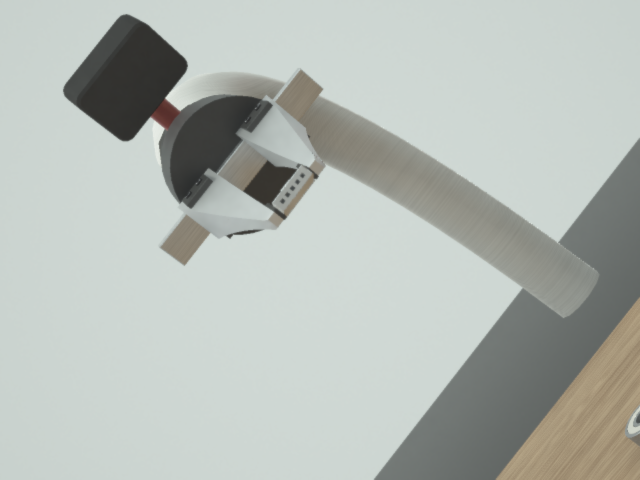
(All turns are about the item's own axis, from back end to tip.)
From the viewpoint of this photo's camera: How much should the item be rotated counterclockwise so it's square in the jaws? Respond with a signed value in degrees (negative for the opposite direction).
-1
